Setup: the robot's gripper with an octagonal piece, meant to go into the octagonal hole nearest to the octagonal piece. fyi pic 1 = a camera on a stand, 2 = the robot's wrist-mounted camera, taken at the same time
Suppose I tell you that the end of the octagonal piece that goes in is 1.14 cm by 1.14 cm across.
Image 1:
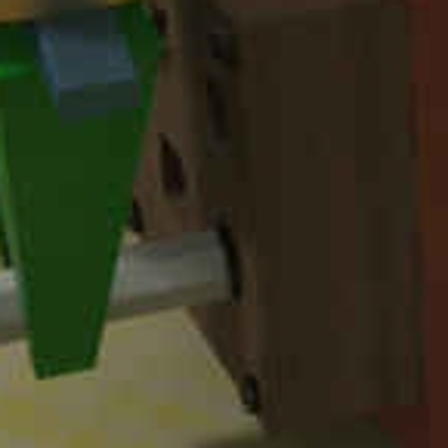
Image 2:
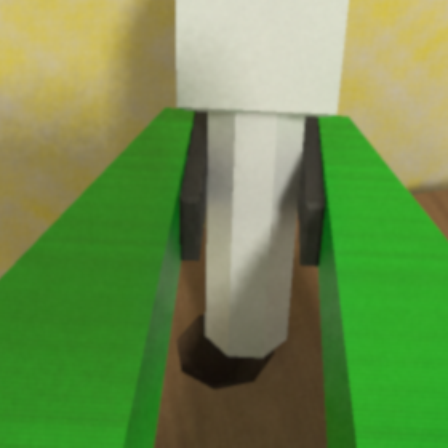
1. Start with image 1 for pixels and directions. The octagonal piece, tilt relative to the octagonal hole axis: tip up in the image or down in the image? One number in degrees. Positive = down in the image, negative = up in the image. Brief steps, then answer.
Tip at (221, 263)
30 mm back along its center line: (38, 300)
If it were straight, that would be at (40, 304)
The difference has a component of 4.1 px up in the image
At about 6.32 px/mm, that's 4.1 / 6.32 = 0.6 mm
Its back end leans asin(0.6 / 30) = 1° that way, so its tip points down in the image
Answer: 1

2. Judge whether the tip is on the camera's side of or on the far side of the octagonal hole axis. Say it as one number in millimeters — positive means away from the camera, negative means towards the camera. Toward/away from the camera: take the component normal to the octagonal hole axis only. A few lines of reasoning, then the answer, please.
Image 1: tip at (221, 263), octagonal hole at (229, 260)
Image 2: tip at (246, 327), octagonal hole at (224, 346)
Let g be the gap along the axis, d the offset away from image 1's camera, and s the offset downward in image 1
s ≈ 0.2 mm
In image 1 it looks 1.4 mm out along the axis: 0.97 g + 0.24 d = 1.4
In image 2 it looks 3.2 mm across the axis (right is positive): 0.78 d - 0.63 s = 3.2
Solving: g = 0.4 mm, d = 4.3 mm
Answer: 4.3

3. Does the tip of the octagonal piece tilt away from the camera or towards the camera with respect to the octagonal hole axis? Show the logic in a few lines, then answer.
If it were straight, the octagonal piece would be seen about 76° from end-on
It's seen about 79° from end-on
Its back end leans 79 - 76 = 3° away from the camera, so its tip points towards the camera
Answer: Towards
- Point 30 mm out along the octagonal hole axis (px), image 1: (47, 301)
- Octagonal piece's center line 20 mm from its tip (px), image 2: (251, 218)
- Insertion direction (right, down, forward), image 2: [0.00, 0.88, 0.48]
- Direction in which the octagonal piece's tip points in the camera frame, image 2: [-0.04, 0.88, 0.47]
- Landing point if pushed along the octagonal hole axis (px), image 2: (246, 329)
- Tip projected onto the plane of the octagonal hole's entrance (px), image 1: (223, 262)

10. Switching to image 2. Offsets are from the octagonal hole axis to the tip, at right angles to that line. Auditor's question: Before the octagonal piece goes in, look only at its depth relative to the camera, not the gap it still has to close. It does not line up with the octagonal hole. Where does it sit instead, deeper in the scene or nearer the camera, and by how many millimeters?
Deeper in the scene, 2.9 mm

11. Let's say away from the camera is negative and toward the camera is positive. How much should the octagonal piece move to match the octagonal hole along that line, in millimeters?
+2.9 mm
